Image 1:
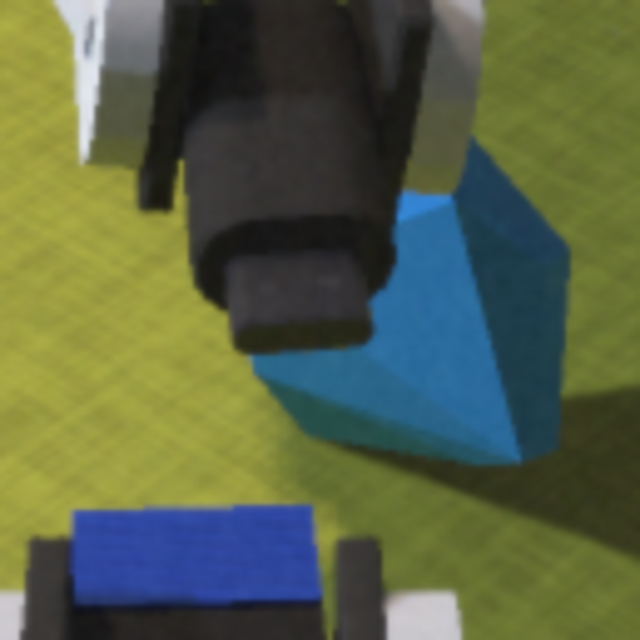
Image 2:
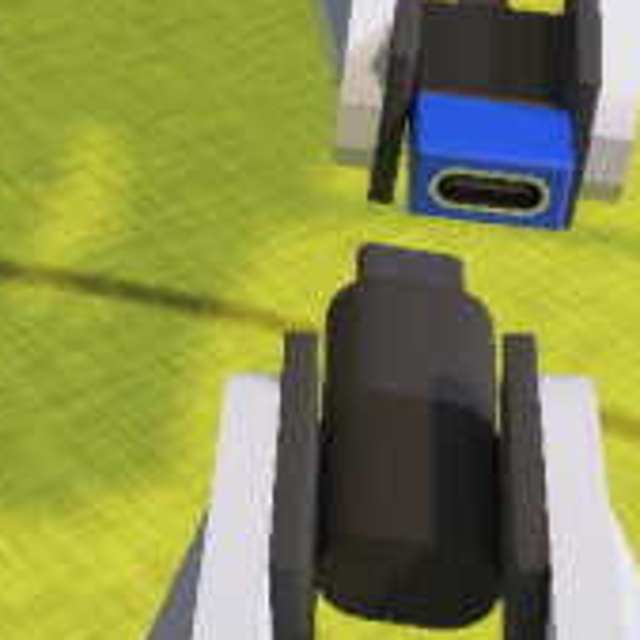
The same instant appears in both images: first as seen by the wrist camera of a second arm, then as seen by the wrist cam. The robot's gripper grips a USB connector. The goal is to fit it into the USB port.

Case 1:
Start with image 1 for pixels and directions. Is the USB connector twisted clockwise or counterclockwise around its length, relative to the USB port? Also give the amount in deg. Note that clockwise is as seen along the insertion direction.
3° clockwise

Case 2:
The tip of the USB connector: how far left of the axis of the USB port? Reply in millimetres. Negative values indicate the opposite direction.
-7.2

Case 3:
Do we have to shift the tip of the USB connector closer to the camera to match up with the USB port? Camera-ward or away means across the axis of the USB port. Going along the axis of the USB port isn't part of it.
no

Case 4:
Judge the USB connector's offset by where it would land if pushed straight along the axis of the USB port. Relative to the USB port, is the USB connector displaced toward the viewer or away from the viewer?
Toward the viewer

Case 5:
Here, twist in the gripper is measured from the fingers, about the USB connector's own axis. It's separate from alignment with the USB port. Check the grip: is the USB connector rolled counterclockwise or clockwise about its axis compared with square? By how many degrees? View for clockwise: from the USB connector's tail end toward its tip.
11° clockwise

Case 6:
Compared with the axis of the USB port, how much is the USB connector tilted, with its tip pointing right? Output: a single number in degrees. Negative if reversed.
0
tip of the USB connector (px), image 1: (302, 336)
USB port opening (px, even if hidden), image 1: (191, 553)
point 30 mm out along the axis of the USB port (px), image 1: (172, 239)
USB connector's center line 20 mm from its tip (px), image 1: (280, 148)
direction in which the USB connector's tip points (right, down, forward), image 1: [0.04, 0.51, -0.86]
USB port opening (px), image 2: (489, 192)
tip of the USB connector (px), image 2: (410, 259)
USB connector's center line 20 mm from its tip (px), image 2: (409, 439)
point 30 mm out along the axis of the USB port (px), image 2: (500, 442)
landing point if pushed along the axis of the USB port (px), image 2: (410, 147)
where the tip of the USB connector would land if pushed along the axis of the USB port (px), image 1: (321, 499)

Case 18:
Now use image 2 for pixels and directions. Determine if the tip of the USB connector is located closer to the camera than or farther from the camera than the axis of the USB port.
closer

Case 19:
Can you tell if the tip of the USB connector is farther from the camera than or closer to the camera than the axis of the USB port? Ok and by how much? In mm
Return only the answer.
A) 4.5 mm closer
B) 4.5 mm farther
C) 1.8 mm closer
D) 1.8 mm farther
A

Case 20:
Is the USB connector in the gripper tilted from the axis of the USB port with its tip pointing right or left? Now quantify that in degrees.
0°

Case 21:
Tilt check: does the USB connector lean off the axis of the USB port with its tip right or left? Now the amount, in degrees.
0°
